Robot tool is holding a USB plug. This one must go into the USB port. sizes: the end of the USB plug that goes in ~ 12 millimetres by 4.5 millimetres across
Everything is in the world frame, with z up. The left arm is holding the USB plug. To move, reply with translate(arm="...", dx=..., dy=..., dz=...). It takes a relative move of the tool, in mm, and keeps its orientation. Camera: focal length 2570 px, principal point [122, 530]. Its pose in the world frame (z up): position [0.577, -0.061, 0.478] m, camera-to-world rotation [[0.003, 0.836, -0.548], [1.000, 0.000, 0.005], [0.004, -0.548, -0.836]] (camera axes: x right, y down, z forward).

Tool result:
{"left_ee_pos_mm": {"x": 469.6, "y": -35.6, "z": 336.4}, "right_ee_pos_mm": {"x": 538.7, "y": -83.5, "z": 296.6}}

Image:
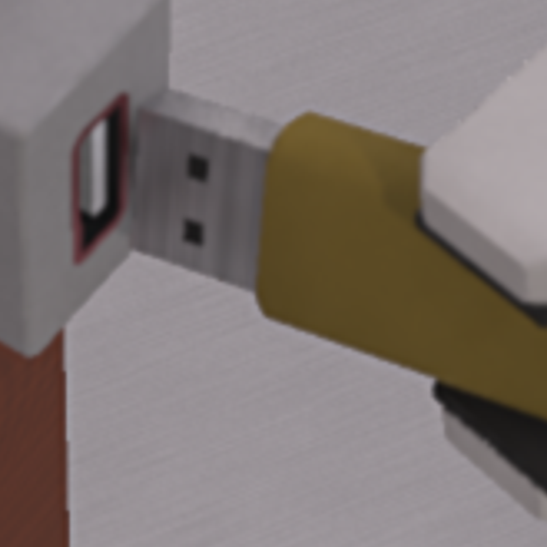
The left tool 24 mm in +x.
translate(arm="left", dx=24.0, dy=0.0, dz=0.0)
